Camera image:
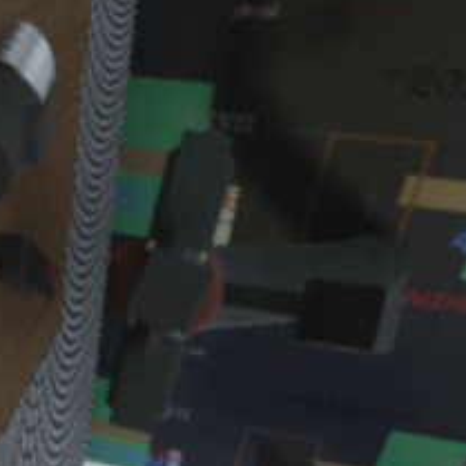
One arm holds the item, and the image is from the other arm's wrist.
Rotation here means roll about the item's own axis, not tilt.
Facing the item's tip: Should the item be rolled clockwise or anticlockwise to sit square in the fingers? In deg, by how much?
11.6° anticlockwise

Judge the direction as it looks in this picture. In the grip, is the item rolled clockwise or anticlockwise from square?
Clockwise
